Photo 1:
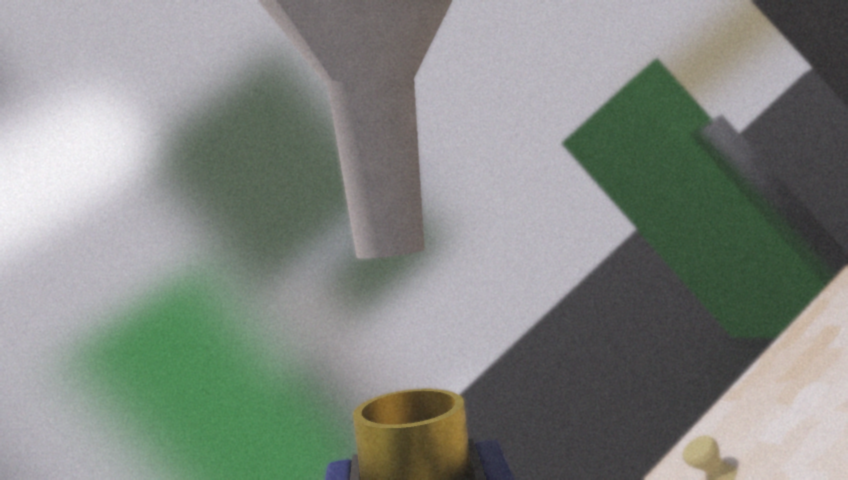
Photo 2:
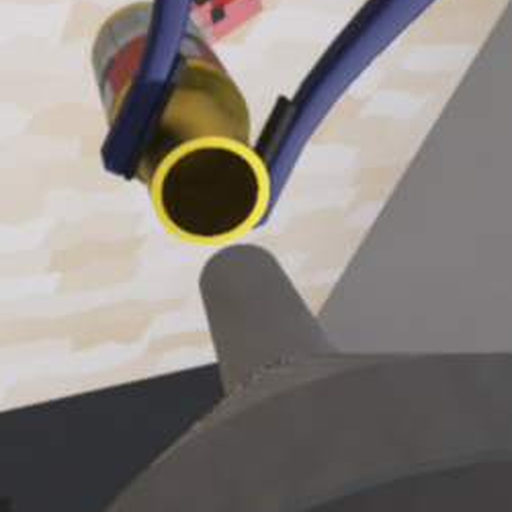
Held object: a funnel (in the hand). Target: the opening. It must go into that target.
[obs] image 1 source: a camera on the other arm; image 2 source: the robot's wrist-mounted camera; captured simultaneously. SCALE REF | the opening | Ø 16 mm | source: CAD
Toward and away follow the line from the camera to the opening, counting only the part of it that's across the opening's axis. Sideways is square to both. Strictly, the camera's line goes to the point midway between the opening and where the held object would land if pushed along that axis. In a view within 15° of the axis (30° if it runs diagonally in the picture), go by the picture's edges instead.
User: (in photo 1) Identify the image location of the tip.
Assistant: x=390, y=253
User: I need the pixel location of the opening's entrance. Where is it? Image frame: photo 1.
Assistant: x=408, y=406
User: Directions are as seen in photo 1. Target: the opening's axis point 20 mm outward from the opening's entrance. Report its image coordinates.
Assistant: x=395, y=289
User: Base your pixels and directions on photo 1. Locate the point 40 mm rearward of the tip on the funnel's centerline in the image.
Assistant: x=363, y=14
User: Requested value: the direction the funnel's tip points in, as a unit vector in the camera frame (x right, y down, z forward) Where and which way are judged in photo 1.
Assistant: [0.11, 0.99, 0.06]
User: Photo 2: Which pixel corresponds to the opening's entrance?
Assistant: x=210, y=192
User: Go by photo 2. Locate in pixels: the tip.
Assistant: x=241, y=281
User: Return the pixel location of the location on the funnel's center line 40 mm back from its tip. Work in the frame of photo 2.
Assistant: x=327, y=479
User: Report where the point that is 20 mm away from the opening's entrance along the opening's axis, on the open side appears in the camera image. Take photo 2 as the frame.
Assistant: x=236, y=251
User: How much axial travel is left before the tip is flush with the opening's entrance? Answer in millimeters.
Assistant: 26.0 mm
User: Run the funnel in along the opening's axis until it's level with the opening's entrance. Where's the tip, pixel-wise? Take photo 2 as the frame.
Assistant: x=205, y=200
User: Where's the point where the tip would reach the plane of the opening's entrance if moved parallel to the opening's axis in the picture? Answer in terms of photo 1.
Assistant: x=407, y=403
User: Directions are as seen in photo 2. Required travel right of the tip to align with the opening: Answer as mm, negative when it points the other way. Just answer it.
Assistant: 1.2
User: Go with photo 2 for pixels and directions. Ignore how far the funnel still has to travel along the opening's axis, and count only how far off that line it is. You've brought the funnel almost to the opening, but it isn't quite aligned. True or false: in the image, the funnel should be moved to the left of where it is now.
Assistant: False
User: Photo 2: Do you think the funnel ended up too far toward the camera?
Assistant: No
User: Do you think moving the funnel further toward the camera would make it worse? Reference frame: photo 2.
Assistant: No
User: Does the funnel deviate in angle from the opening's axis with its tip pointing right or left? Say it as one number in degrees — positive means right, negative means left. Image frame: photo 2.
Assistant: 0.0
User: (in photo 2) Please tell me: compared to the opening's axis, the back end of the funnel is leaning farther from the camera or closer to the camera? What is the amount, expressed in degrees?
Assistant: 0.0 degrees
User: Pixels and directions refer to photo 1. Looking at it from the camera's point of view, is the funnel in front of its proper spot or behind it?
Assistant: behind
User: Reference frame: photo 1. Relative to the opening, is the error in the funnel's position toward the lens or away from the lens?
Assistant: Away from the lens
